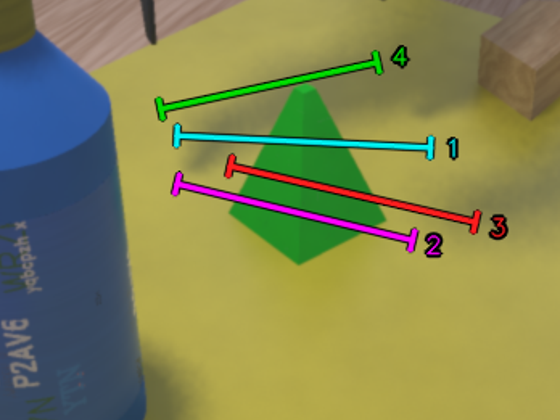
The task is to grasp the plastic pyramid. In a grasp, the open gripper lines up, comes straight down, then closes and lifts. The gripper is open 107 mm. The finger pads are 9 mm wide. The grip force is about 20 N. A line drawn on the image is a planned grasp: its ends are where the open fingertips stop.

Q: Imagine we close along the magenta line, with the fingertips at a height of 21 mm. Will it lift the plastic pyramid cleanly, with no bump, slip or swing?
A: No.
